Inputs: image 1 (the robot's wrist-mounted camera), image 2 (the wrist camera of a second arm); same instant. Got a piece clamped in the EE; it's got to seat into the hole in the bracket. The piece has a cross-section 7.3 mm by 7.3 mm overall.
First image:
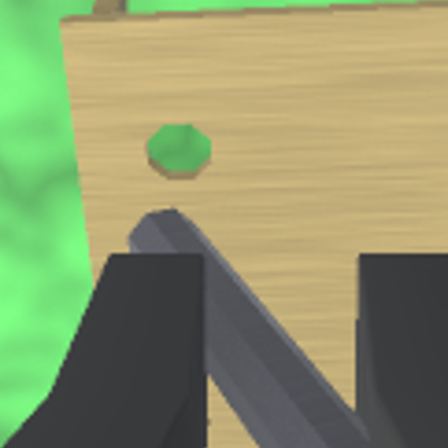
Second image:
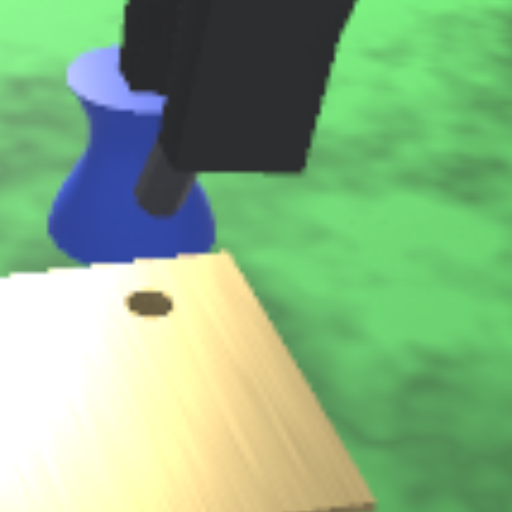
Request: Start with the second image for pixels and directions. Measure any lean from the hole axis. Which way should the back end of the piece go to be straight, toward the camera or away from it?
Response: Away from the camera, by 20°.
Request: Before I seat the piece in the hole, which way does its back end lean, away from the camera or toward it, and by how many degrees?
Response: Toward the camera, by 20 degrees.
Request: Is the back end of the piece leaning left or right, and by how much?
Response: Right, 14°
